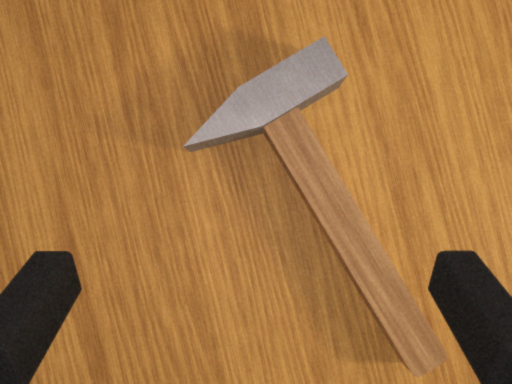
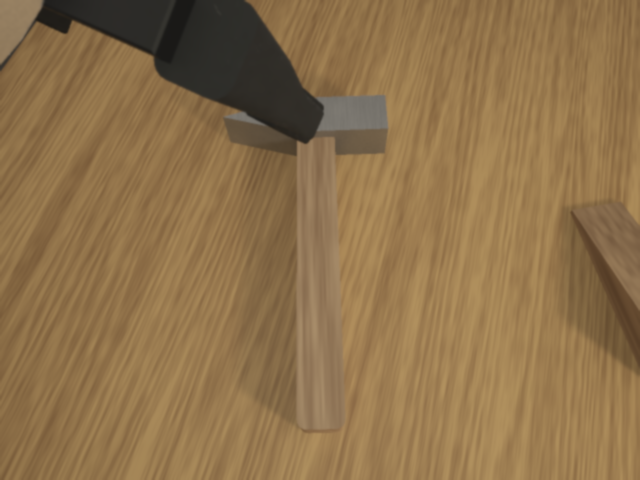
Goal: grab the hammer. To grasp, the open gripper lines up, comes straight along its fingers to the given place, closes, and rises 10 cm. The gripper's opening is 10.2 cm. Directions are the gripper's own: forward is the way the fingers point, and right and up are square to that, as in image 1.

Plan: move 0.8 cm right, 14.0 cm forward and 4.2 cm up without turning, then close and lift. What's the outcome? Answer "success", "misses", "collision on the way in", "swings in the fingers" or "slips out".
misses
